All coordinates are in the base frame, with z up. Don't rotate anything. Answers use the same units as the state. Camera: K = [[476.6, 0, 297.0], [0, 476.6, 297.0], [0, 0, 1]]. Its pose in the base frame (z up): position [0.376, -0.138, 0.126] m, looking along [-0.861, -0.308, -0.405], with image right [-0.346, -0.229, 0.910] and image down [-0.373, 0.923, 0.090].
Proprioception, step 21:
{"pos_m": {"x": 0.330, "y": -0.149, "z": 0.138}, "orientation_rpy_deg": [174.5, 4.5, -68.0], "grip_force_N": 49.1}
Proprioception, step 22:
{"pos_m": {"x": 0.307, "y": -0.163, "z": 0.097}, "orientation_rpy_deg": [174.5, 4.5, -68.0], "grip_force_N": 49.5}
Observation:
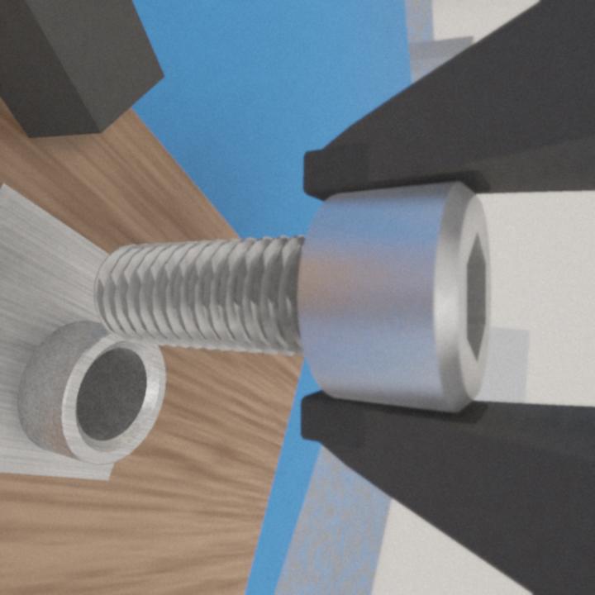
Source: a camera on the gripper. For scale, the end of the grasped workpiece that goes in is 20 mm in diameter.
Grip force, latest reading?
49.5 N

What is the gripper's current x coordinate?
0.307 m
